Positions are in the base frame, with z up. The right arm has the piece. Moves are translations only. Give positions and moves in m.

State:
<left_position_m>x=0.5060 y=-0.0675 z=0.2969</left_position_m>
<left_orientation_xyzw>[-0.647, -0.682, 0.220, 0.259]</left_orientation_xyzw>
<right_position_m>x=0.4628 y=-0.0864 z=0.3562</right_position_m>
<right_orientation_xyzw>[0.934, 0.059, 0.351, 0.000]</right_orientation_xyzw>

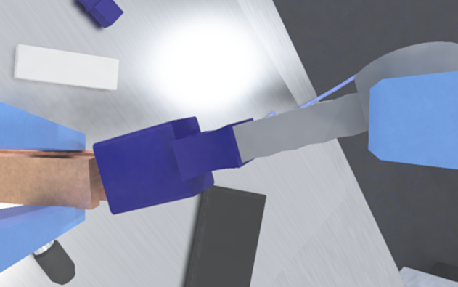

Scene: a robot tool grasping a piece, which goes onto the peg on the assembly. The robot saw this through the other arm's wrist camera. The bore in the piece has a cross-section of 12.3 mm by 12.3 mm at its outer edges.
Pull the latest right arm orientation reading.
[0.934, 0.059, 0.351, 0.000]
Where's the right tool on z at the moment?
0.3562
